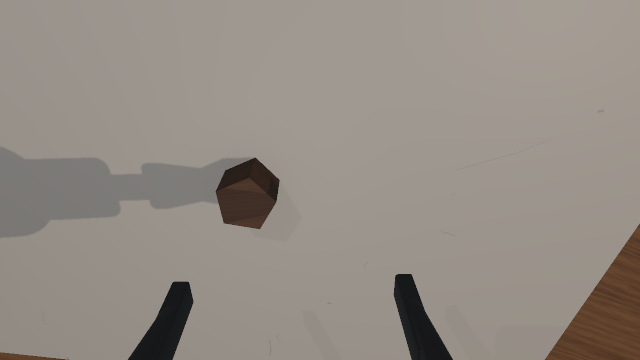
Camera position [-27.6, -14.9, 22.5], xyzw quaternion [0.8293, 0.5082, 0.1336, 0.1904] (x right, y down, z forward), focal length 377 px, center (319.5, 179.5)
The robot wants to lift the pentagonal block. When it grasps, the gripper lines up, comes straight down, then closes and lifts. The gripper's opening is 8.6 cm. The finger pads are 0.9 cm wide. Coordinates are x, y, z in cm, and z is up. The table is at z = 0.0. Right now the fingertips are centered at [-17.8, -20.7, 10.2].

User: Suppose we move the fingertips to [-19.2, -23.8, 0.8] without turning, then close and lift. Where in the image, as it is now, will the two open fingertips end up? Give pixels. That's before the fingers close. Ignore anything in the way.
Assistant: [179, 190] and [312, 186]

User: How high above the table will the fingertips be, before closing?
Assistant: 0.8 cm

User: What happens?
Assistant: It's held firmly, and lifts cleanly.
